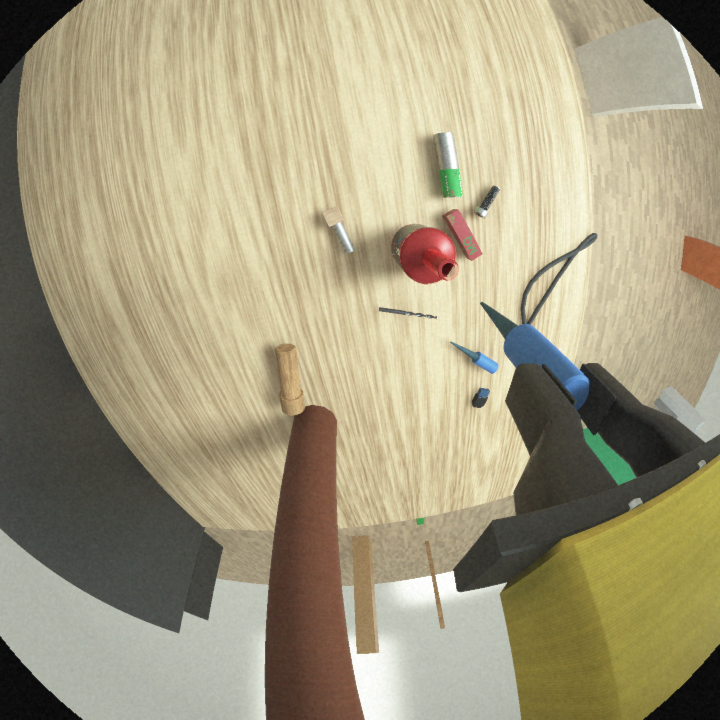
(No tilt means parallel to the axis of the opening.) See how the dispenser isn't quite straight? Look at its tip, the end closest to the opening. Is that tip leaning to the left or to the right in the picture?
Right

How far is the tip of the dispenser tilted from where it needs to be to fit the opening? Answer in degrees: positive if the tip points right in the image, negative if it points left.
+3°

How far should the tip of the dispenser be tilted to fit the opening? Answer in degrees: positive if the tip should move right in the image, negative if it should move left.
-3°

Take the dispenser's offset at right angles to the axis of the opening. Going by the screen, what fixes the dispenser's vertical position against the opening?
Bring it higher
